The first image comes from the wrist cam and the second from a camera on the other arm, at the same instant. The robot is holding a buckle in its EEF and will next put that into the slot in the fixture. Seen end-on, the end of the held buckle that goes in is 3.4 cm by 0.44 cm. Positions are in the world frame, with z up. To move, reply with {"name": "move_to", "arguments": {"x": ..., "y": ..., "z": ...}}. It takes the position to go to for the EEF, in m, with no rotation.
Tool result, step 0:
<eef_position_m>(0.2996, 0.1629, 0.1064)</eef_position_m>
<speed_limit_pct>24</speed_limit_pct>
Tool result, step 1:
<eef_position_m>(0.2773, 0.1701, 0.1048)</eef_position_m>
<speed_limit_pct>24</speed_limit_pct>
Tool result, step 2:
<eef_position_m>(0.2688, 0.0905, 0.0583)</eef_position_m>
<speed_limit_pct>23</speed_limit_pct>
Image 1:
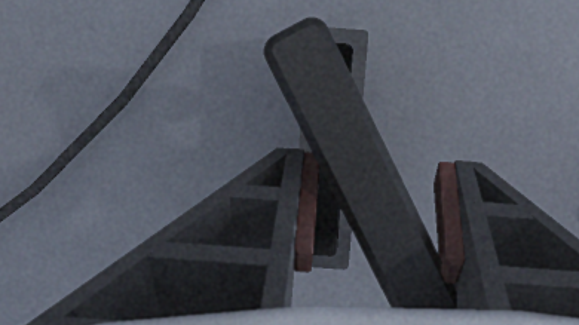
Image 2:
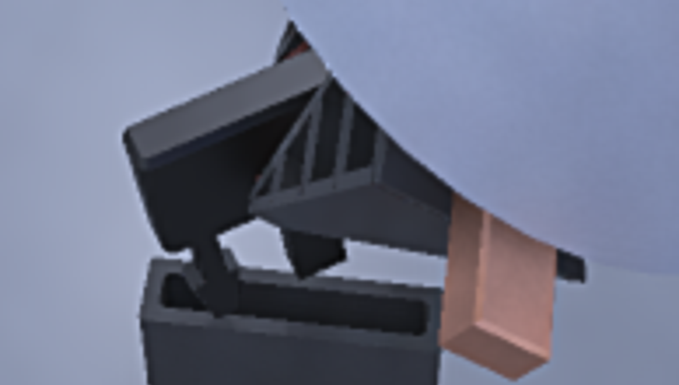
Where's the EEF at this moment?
(0.2688, 0.0905, 0.0583)
